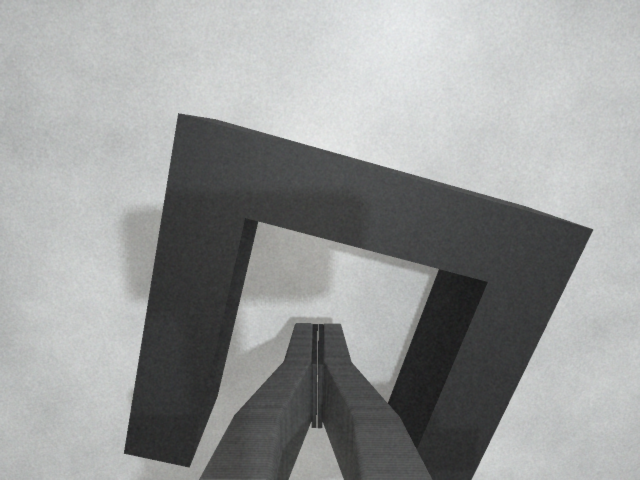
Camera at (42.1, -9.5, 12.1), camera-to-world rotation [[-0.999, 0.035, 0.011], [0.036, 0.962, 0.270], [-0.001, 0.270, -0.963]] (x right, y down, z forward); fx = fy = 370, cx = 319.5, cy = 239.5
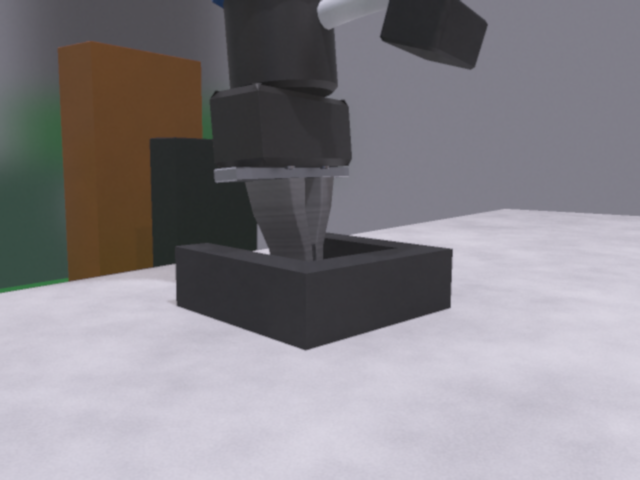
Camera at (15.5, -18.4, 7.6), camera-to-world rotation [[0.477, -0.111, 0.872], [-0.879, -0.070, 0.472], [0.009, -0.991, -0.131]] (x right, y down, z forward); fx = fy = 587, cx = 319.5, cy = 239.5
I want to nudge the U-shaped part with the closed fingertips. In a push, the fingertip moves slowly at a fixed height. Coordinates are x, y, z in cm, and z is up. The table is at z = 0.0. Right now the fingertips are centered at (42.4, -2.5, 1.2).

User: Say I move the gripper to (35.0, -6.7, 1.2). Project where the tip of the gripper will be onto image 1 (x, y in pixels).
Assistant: (558, 223)

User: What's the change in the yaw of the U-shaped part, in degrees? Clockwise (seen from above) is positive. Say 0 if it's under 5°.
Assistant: -21
